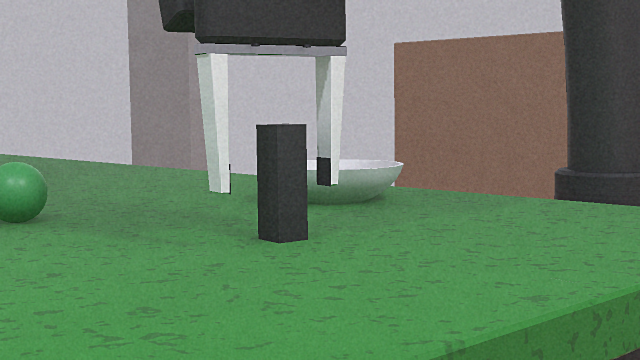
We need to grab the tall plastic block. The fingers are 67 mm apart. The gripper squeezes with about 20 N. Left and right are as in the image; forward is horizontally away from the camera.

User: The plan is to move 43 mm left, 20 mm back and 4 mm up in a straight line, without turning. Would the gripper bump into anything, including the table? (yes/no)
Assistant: yes
